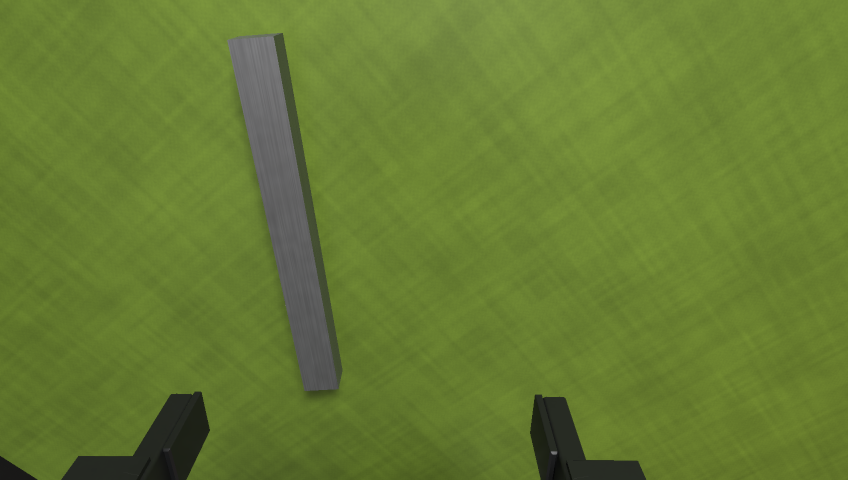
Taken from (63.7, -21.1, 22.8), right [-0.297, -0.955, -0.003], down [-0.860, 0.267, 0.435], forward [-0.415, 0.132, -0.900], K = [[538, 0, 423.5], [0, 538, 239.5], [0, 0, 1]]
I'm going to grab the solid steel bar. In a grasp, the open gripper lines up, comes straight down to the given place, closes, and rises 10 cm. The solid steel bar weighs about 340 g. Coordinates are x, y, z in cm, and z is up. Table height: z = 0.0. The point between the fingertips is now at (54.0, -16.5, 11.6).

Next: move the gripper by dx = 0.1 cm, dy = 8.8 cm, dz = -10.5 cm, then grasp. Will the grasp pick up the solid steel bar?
No

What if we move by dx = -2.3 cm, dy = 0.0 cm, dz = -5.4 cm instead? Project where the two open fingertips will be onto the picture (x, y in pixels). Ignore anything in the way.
(286, 352) and (519, 354)

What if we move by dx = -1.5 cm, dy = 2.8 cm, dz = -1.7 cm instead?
(168, 426) and (445, 428)

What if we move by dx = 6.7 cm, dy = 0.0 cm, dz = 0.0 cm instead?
(66, 191) and (467, 194)

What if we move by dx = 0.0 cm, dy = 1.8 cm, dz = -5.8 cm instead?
(220, 309) and (457, 311)

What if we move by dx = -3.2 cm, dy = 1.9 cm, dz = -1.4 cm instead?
(216, 462) and (489, 465)

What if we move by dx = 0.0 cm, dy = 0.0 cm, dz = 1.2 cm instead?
(189, 444) and (540, 447)

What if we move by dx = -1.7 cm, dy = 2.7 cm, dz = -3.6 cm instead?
(197, 388) and (449, 390)

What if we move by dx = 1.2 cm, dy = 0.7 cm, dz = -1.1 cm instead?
(177, 357) and (490, 360)
